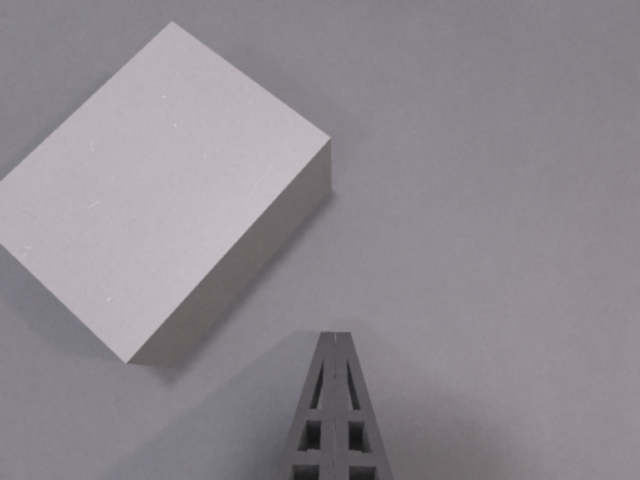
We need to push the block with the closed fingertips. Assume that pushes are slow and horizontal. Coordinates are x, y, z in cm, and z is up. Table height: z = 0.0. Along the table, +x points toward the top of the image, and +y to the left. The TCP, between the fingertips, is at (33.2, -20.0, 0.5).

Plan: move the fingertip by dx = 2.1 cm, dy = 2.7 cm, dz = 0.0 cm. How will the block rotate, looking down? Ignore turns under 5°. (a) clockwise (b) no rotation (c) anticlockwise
b

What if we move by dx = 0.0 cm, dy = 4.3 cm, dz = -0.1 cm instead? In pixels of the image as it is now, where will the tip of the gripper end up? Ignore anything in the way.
(145, 339)
